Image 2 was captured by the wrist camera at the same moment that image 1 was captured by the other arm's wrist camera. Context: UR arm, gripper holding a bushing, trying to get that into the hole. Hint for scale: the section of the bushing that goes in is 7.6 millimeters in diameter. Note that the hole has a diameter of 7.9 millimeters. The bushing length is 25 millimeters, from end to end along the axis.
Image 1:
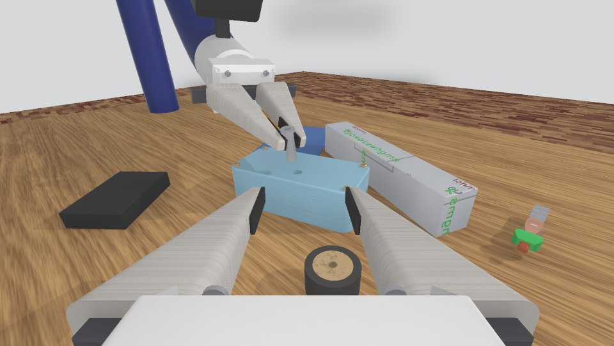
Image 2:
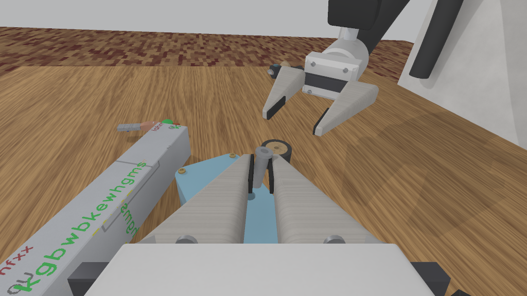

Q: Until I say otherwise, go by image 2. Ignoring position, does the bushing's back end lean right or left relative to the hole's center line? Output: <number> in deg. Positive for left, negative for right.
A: -9

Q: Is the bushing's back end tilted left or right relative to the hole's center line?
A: Right

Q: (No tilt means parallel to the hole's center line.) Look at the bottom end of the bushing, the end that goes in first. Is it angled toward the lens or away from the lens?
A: toward

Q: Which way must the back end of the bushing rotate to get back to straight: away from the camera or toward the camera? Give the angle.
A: Toward the camera, 6°
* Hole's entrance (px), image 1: (296, 172)
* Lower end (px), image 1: (292, 158)
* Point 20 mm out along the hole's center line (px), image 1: (296, 147)
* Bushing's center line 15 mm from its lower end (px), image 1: (289, 141)
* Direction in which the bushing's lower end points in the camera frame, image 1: [0.10, 0.79, 0.61]
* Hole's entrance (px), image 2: (249, 195)
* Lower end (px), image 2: (255, 184)
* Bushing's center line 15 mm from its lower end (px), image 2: (260, 164)
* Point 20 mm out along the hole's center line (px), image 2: (250, 172)
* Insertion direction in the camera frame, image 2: [-0.07, 0.81, 0.58]
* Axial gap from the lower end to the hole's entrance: 11.3 mm
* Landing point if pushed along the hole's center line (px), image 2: (254, 197)
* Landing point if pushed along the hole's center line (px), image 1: (292, 172)

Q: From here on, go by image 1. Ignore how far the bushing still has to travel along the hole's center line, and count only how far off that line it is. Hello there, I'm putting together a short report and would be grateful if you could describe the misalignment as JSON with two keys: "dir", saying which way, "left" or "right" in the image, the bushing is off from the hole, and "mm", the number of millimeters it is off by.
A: {"dir": "left", "mm": 3.3}

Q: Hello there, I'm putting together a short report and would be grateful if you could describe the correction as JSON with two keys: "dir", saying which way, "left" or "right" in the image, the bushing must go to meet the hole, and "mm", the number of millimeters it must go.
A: {"dir": "right", "mm": 3.3}
